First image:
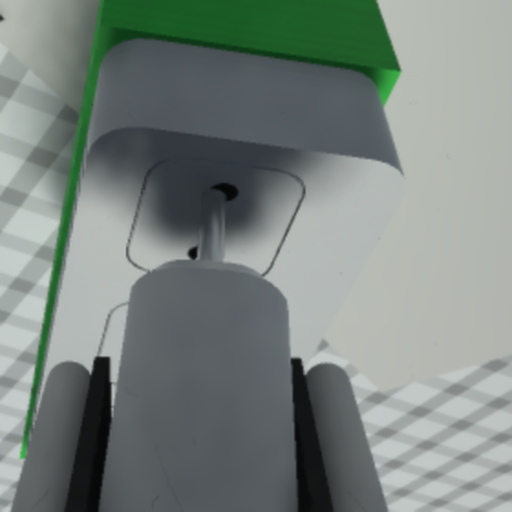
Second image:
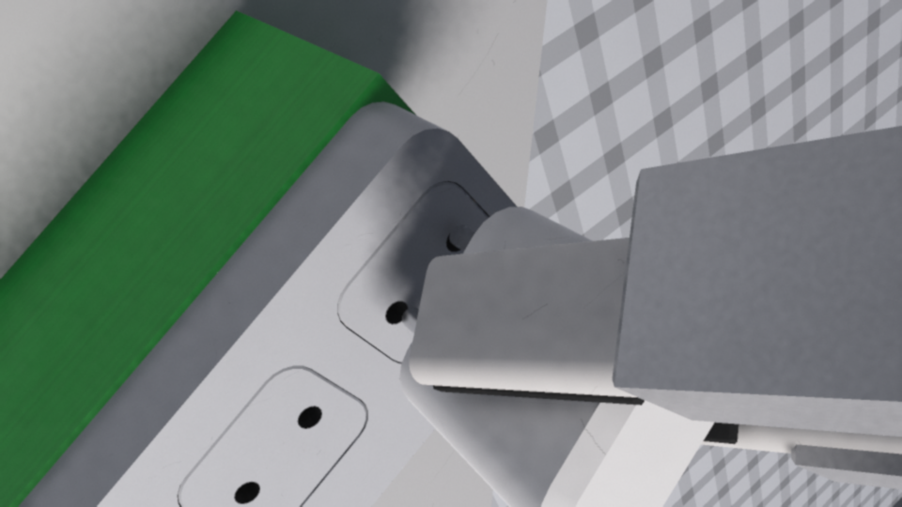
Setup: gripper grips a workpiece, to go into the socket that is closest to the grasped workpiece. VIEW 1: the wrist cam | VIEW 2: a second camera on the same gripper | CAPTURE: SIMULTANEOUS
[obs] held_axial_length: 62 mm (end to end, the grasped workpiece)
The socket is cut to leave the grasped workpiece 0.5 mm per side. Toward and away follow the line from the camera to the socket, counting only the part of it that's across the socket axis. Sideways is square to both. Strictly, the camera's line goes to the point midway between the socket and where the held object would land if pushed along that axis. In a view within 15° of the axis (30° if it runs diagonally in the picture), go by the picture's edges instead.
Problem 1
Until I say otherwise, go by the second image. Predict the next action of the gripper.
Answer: Swing the workpiece's rear end 4.4° to the far side, pivoting on its tip. Roll it 12.1° clockwise, as seen from its rear end. Shift the workpiece 1.0 mm toward the bottom of the picture. Then slide it straight in.
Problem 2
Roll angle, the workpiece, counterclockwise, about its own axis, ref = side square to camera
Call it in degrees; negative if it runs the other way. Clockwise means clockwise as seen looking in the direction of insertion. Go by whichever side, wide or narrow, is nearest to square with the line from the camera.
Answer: 8.4
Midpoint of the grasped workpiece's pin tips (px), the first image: (213, 228)
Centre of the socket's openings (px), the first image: (212, 224)
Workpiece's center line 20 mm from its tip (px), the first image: (207, 349)
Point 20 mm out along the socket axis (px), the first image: (215, 344)
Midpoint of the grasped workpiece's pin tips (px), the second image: (433, 275)
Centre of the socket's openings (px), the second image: (427, 276)
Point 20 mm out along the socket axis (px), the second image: (485, 321)
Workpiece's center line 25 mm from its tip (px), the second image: (504, 327)
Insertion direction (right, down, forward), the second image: [-0.55, -0.39, 0.74]
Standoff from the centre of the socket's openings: 1.4 mm
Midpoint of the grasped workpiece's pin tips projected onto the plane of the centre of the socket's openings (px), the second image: (430, 272)
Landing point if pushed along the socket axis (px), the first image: (213, 221)
